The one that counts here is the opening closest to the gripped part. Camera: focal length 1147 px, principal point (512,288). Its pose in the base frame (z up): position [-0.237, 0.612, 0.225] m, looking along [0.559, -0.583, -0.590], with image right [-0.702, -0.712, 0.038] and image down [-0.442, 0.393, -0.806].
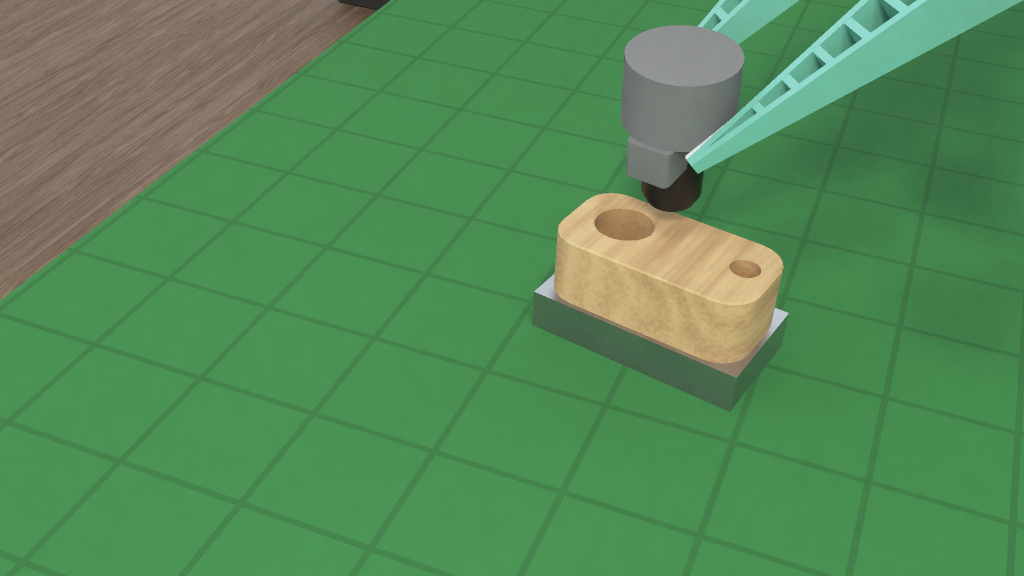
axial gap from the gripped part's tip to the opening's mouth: 11.5 mm
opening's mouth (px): (624,222)
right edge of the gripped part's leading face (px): (695,198)
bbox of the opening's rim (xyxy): [595, 207, 654, 239]
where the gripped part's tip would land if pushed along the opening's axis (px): (666,224)
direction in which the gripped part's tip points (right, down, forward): [0.02, 0.75, 0.67]
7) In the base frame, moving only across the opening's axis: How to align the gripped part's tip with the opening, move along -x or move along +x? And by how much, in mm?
10.6 mm +x
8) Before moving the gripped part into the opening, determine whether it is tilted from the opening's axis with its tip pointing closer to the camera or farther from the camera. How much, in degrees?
6° farther
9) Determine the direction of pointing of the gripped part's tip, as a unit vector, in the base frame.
[0.03, -0.11, -0.99]
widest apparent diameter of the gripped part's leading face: 50 px
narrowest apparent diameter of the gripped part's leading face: 30 px
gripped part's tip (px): (670,196)
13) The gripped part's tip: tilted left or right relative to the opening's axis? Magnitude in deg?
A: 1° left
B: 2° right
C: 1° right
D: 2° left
B
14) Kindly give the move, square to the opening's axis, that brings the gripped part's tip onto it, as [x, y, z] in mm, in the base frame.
[10.6, 10.1, 0.0]
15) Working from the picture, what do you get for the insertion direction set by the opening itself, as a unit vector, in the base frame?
[0.00, 0.00, -1.00]
